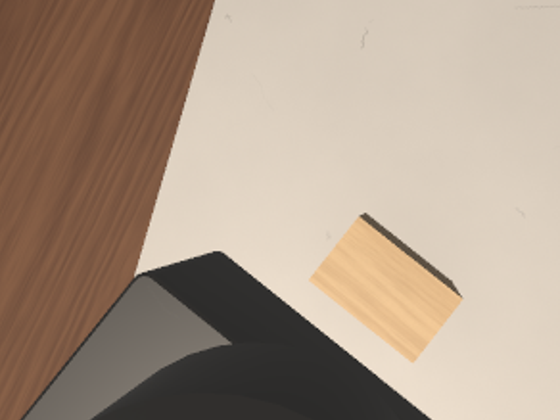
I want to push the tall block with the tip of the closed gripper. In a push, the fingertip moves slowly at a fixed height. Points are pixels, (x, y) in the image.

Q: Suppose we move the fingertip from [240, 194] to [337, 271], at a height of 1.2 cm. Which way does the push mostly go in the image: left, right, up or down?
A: right

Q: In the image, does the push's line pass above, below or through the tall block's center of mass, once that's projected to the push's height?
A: Below it

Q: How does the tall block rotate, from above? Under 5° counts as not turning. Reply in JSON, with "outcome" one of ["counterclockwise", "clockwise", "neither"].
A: {"outcome": "counterclockwise"}
